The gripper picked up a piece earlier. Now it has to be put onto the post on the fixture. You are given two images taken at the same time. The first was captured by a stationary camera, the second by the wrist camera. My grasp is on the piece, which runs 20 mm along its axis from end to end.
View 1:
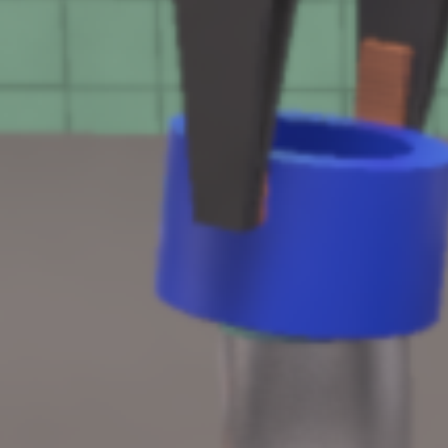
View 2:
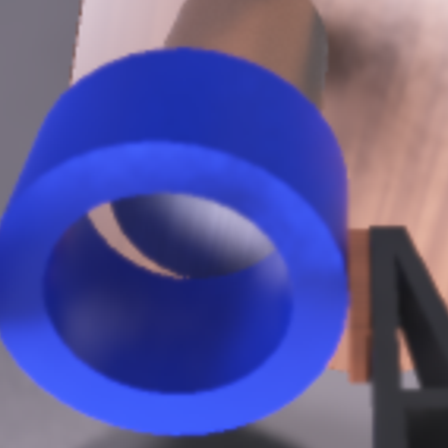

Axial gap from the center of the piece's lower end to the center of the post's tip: 2.6 mm
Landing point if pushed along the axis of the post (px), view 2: (194, 179)
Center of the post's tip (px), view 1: (315, 324)
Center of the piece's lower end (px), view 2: (191, 189)

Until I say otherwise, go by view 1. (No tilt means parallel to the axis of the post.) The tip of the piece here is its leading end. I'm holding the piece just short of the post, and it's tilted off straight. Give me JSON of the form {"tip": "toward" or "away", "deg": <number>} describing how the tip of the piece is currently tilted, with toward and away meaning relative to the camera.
{"tip": "away", "deg": 3}

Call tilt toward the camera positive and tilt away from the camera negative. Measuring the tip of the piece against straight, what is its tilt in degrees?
-3°
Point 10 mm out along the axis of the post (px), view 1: (313, 240)

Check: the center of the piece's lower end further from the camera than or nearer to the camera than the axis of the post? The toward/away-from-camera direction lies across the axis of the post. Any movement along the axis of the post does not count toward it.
Nearer

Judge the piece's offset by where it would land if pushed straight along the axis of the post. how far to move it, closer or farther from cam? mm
farther, 1.0 mm
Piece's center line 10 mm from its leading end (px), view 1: (306, 221)
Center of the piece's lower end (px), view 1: (298, 304)
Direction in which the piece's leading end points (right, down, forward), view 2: [-0.04, -0.52, 0.85]

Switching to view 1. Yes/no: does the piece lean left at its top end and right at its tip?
no

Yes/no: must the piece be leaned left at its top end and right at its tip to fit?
yes
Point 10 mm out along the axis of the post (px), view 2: (201, 229)
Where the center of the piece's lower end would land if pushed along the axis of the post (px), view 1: (298, 326)
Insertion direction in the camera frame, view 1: [-0.02, 0.98, 0.22]
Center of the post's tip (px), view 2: (211, 190)

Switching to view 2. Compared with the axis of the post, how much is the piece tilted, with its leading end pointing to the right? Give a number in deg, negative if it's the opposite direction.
-3

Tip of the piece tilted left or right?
Left
